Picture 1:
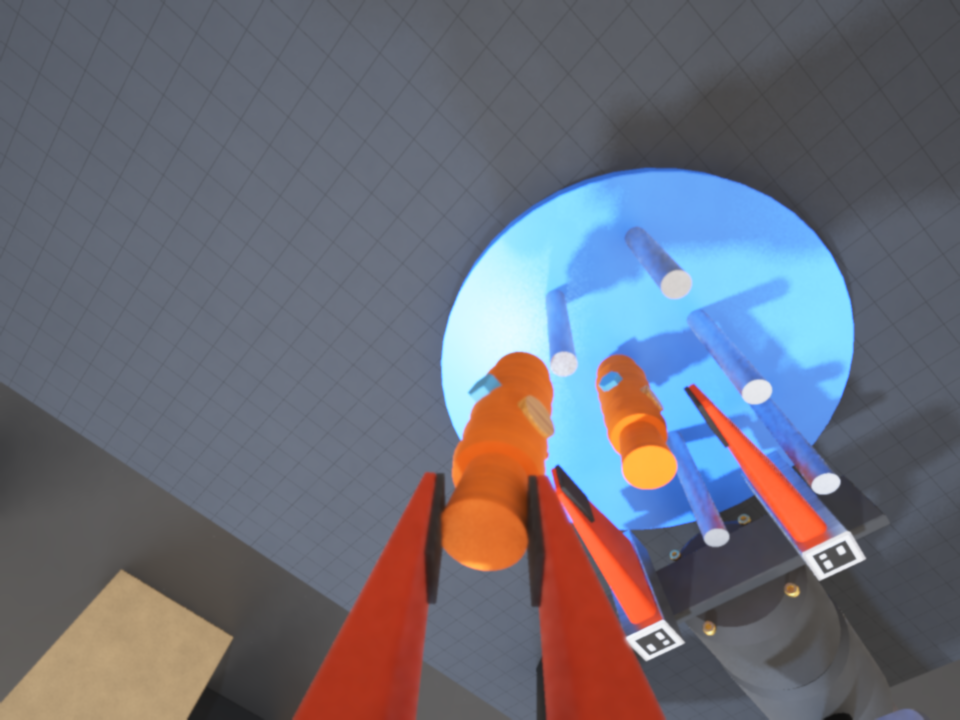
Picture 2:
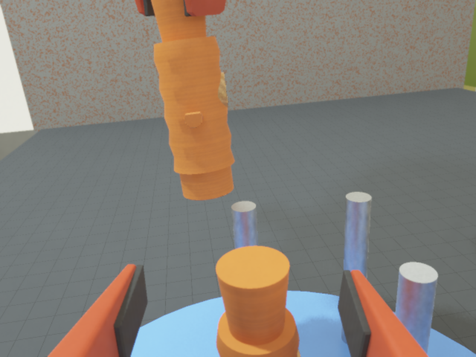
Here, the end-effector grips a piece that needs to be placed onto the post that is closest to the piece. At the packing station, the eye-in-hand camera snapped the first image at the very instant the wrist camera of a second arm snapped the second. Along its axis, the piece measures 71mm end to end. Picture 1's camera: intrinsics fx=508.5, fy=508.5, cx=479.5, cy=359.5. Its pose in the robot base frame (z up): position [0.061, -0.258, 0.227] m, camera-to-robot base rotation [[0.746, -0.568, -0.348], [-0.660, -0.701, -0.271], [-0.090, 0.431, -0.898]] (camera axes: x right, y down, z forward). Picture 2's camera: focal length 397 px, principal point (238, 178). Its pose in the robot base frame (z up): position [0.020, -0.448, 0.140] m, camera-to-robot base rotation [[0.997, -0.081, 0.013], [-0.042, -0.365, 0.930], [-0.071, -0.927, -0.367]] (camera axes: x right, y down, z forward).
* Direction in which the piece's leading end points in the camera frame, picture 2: [0.13, 0.95, 0.29]

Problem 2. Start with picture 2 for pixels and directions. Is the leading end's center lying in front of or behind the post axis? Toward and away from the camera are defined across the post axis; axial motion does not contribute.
Behind

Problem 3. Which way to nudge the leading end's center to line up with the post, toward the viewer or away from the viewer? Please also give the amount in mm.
Toward, 7 mm
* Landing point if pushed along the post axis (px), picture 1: (521, 371)
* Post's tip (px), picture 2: (243, 206)
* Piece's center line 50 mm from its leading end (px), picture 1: (497, 472)

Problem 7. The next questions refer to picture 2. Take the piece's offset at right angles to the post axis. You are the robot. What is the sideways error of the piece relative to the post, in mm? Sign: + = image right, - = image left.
-12 mm
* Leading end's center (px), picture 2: (208, 191)

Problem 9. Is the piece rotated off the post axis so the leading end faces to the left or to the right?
Right

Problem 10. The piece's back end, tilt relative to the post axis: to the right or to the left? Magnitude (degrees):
Left, 3.0°
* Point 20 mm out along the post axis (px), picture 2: (239, 152)
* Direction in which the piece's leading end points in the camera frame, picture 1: [0.18, -0.41, 0.90]
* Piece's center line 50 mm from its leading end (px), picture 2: (186, 48)
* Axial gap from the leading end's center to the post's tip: 4 mm
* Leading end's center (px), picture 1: (520, 377)

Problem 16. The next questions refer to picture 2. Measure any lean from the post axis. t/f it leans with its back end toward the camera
false

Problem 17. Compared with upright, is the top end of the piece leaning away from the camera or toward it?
away
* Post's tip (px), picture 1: (563, 364)
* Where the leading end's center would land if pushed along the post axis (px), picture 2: (209, 201)
